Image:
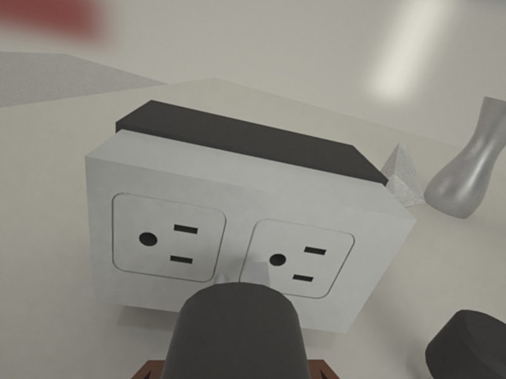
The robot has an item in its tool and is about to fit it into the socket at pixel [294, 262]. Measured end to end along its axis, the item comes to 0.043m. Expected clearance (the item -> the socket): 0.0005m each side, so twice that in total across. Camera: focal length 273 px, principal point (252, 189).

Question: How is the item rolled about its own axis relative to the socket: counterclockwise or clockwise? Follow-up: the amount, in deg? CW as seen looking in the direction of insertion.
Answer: 10.8° counterclockwise
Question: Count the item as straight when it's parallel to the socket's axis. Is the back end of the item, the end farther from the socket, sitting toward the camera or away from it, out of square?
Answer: Toward the camera
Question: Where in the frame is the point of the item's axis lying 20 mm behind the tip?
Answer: (238, 334)
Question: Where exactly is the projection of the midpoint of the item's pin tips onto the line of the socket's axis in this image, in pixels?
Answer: (297, 275)
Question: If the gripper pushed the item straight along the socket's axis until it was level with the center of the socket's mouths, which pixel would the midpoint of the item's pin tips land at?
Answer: (240, 265)
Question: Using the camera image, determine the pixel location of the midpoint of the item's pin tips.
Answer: (240, 278)
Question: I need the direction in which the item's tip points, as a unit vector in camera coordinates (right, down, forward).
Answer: [-0.02, -0.39, 0.92]
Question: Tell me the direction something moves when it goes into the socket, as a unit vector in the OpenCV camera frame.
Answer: [-0.03, -0.48, 0.88]
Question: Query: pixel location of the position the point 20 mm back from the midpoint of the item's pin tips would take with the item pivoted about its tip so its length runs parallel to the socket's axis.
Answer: (239, 339)
